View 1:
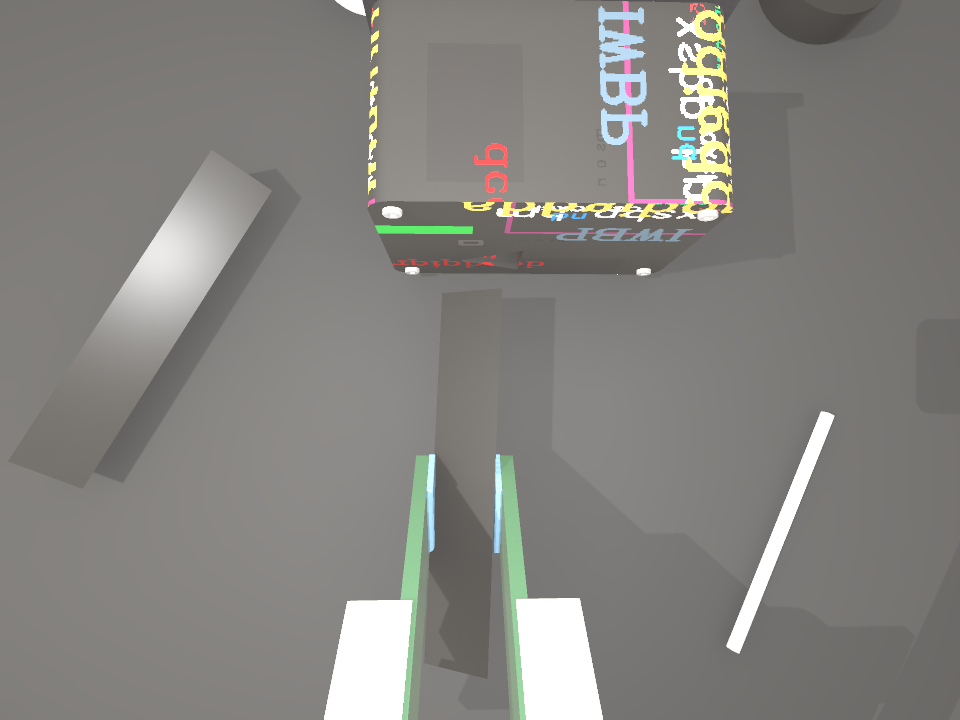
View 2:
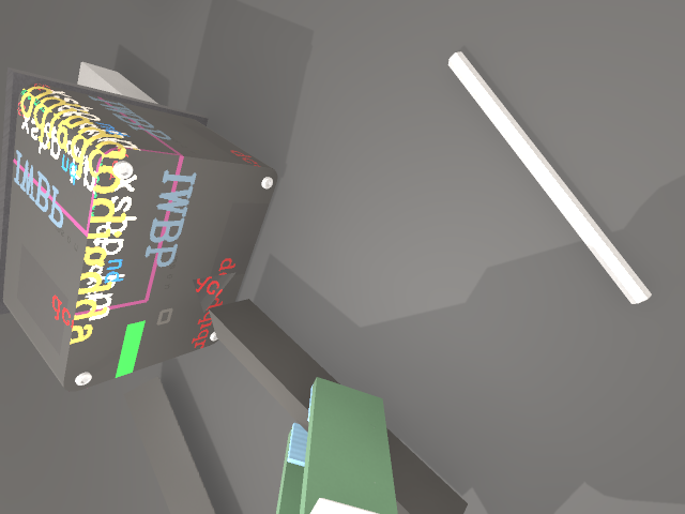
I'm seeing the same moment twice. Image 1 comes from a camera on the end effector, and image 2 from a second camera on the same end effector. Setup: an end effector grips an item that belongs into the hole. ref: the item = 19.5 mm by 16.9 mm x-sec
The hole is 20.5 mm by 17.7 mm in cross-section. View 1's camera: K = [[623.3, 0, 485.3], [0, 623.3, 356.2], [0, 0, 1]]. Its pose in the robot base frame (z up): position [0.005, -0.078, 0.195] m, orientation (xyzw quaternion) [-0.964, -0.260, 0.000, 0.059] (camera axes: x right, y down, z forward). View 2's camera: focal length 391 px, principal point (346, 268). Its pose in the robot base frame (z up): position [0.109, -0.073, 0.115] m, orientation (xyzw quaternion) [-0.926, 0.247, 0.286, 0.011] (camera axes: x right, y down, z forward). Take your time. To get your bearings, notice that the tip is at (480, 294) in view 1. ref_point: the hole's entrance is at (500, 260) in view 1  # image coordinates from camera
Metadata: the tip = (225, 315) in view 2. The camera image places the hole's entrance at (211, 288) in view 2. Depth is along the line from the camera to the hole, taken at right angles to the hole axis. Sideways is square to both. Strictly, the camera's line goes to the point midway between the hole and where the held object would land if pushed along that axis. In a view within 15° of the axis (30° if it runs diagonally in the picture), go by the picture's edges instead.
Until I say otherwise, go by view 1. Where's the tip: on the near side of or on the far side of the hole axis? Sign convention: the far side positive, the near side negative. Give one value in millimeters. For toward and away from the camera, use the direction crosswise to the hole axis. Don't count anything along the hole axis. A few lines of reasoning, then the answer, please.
View 1: tip at (480, 294), hole at (500, 260)
View 2: tip at (225, 315), hole at (211, 288)
Let g be the gap along the axis, d the offset away from view 1's camera, and s the offset to the right in view 1
s ≈ -5.7 mm
In view 1 it looks 9.9 mm out along the axis: 0.96 g + 0.26 d = 9.9
In view 2 it looks 3.9 mm across the axis (down is positive): -0.68 d - 0.74 s = 3.9
Solving: g = 10.2 mm, d = 0.5 mm
Answer: 0.5

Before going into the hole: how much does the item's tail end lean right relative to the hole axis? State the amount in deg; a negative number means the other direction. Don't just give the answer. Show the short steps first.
Tip at (480, 294)
50 mm back along its center line: (473, 468)
If it were straight, that would be at (480, 468)
The difference has a component of 7.3 px left
At about 3.54 px/mm, that's 7.3 / 3.54 = 2.1 mm
Its tail end leans asin(2.1 / 50) = 2° that way, so its tip points right
Answer: -2

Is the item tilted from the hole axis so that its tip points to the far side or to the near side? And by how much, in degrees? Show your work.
If it were straight, the item would be seen about 78° from end-on
It's seen about 77° from end-on
Its tail end leans 78 - 77 = 1° to the near side, so its tip points to the far side
Answer: 1 degree to the far side
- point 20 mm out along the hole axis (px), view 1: (500, 328)
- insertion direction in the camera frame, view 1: [0.00, -0.99, 0.11]
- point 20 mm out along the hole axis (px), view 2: (244, 318)
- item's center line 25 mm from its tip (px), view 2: (267, 357)
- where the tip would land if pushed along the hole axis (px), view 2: (209, 300)
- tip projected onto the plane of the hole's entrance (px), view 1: (480, 261)
